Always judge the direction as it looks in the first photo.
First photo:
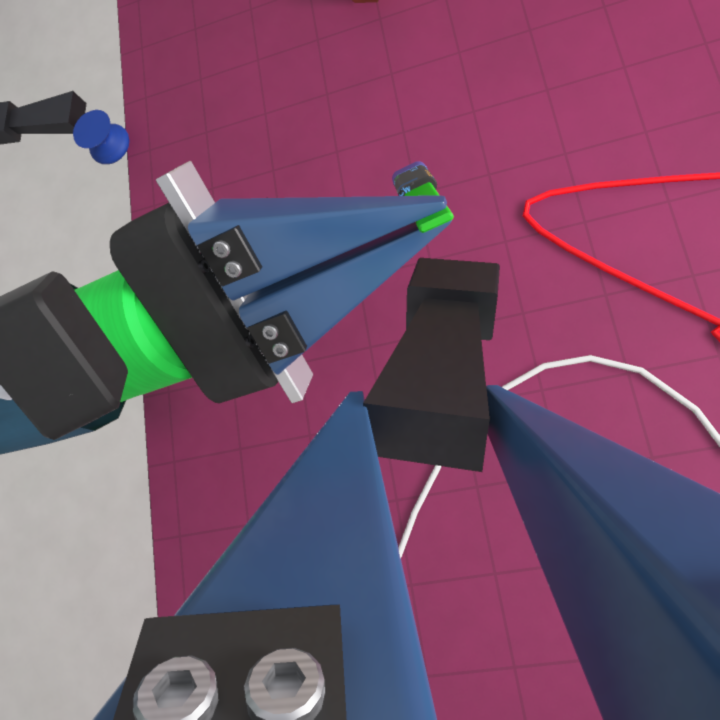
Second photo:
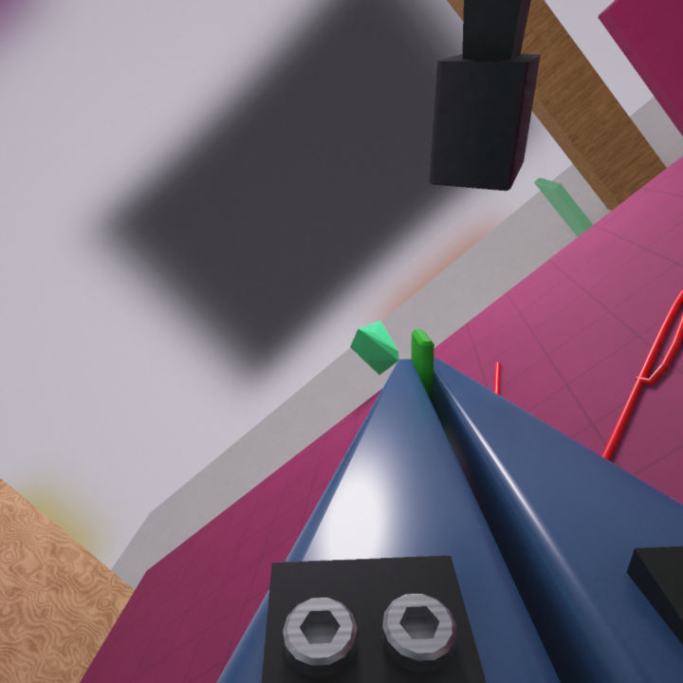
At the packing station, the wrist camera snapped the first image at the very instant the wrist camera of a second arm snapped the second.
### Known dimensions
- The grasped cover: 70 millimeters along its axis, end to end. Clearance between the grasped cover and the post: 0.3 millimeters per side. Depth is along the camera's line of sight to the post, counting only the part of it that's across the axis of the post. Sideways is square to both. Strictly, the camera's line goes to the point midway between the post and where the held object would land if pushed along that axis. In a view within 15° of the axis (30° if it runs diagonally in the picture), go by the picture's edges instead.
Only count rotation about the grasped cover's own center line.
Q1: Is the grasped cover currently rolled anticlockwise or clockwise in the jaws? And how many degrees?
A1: 1 degree anticlockwise
